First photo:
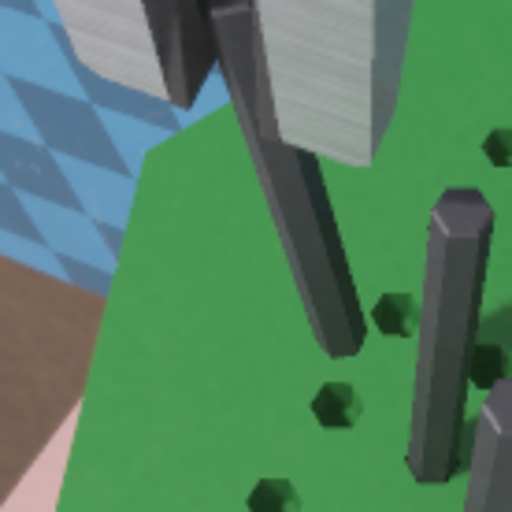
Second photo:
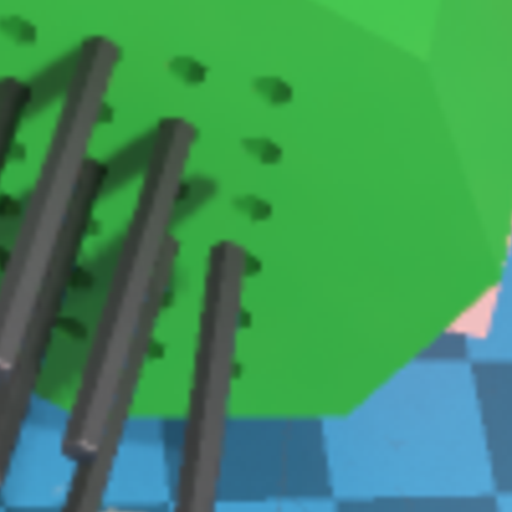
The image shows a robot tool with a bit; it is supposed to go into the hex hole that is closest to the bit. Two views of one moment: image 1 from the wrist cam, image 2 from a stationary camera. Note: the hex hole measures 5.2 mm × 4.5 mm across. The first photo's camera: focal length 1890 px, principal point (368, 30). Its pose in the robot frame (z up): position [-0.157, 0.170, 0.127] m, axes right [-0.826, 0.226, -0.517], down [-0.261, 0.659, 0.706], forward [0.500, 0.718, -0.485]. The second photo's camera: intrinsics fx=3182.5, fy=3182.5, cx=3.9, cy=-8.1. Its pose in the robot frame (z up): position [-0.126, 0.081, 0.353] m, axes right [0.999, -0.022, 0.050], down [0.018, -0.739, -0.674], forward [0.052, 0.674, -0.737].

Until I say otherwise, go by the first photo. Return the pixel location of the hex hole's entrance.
(337, 405)
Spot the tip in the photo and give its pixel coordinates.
(342, 337)
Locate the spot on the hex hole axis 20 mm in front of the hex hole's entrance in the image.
(338, 311)
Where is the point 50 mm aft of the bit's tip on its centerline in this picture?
(236, 9)
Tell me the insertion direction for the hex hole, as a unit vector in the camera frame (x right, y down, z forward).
[-0.02, 0.56, 0.83]
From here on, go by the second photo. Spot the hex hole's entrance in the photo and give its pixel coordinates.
(261, 150)
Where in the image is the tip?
(228, 251)
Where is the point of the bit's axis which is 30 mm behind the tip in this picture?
(201, 457)
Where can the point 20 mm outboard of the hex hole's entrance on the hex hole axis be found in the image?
(224, 281)
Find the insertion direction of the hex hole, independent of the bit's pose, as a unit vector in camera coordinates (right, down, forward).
[0.26, -0.70, 0.66]
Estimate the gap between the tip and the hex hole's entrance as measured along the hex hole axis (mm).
16 mm
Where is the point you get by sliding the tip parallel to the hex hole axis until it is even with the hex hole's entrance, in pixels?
(257, 148)
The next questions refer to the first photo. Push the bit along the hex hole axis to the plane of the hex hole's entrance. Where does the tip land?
(341, 410)
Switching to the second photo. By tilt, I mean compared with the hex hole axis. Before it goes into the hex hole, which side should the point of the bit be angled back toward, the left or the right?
It should be angled back toward the right.
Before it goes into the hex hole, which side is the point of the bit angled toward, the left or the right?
It's angled toward the left.
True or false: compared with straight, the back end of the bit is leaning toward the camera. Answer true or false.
true
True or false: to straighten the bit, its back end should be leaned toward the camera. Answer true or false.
false
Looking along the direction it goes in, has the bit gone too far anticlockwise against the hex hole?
Yes
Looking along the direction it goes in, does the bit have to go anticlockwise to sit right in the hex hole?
No
